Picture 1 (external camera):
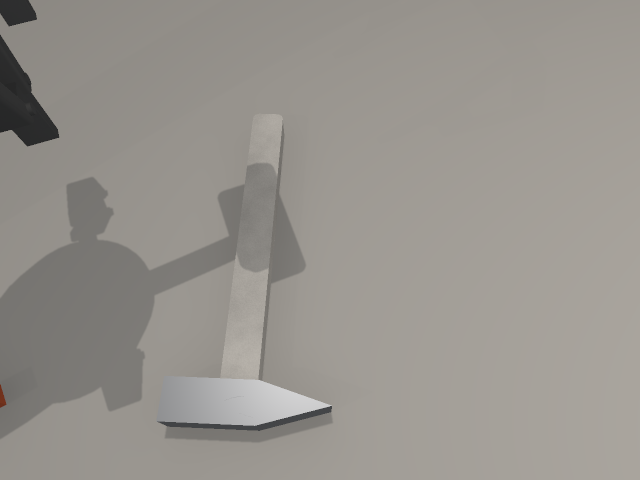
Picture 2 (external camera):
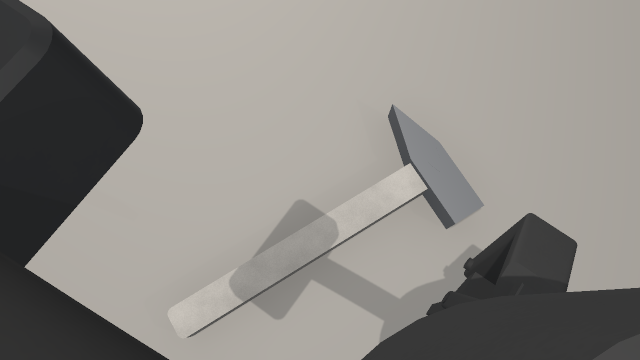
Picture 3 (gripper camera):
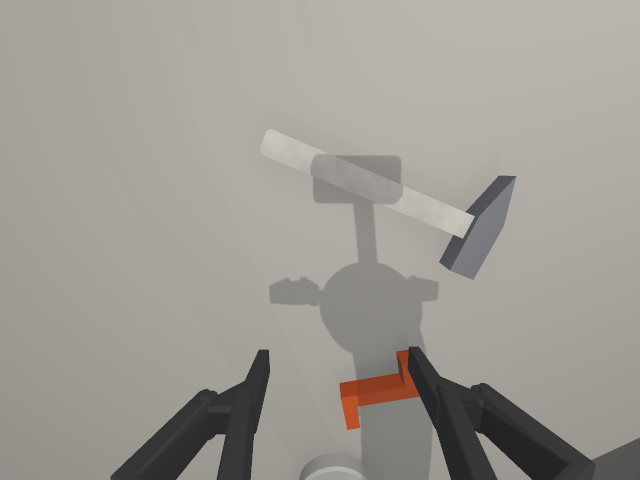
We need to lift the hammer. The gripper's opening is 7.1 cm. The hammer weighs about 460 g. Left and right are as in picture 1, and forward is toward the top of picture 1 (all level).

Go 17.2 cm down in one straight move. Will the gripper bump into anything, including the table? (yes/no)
yes
